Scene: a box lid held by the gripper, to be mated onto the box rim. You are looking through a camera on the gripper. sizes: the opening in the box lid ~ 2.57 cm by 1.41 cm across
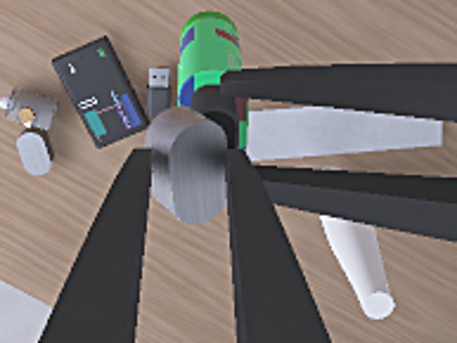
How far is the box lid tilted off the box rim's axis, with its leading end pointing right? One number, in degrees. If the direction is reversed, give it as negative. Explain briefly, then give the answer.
Leading end at (175, 155)
10 mm back along its center line: (195, 169)
If it were straight, that would be at (175, 172)
The difference has a component of 20.0 px right
At about 3.9 px/mm, that's 20.0 / 3.9 = 5.1 mm
Its tail end leans asin(5.1 / 10) = 31° that way, so its leading end points left
Answer: -31

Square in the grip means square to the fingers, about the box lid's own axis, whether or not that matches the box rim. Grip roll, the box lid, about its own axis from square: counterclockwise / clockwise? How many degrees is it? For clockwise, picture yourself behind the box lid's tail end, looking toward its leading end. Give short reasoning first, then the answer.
Across its leading end, its midline runs from (147, 165) to (203, 146)
Square in the fingers, that would run from (147, 162) to (203, 149)
So it's rolled about 7° counterclockwise
Answer: counterclockwise, 7°

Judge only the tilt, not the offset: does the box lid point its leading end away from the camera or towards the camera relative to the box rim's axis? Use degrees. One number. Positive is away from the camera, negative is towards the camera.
1

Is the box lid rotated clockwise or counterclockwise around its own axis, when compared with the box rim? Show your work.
Across its leading end, its midline runs from (147, 165) to (203, 146)
Matched to the box rim, that would run from (147, 162) to (203, 149)
So it's rolled about 6° counterclockwise
Answer: counterclockwise
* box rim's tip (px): (214, 148)
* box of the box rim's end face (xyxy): [189, 106, 239, 188]
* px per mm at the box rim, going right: 3.7
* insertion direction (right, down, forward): [0.00, -0.37, 0.93]
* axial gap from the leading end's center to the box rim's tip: 4.6 mm
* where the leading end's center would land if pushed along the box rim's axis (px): (176, 148)
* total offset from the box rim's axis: 10.3 mm
